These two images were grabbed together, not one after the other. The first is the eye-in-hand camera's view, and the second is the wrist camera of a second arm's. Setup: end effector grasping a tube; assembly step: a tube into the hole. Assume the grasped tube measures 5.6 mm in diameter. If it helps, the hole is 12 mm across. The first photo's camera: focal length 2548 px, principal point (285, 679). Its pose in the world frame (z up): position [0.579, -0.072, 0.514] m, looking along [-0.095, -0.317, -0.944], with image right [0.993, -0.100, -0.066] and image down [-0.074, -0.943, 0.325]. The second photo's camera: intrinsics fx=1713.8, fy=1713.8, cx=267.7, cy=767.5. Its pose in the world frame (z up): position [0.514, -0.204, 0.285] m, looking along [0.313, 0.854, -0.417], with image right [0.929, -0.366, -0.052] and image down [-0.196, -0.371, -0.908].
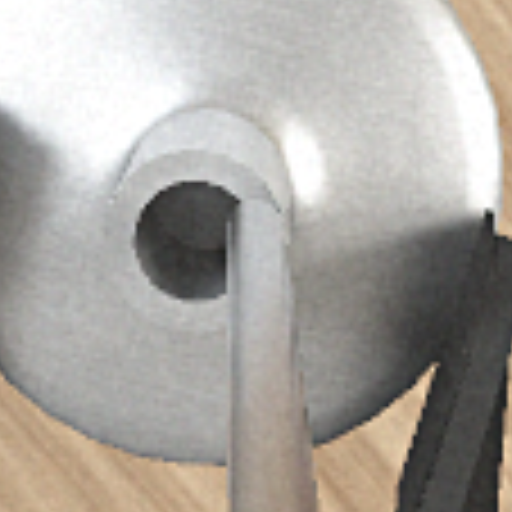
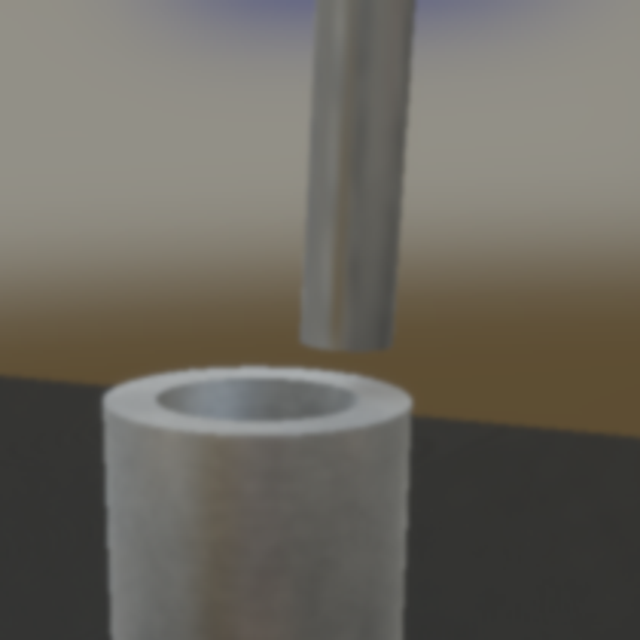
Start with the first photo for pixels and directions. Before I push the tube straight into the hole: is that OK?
Not yet. Move the tube 6.0 mm left. Then slide it straight in.
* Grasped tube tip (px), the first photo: (255, 228)
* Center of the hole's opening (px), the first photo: (194, 241)
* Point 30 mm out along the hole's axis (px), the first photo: (179, 301)
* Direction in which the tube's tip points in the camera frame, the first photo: [-0.02, -0.34, 0.94]
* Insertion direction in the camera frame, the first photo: [0.01, -0.34, 0.94]
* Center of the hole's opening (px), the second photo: (257, 398)
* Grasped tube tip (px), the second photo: (346, 342)
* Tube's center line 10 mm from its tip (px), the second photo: (356, 166)
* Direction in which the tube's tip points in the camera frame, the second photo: [-0.04, 0.91, 0.41]
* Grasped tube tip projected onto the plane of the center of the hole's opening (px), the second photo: (345, 387)
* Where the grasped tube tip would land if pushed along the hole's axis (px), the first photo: (256, 223)

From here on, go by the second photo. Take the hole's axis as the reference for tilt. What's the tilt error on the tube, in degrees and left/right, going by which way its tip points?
1.9° left
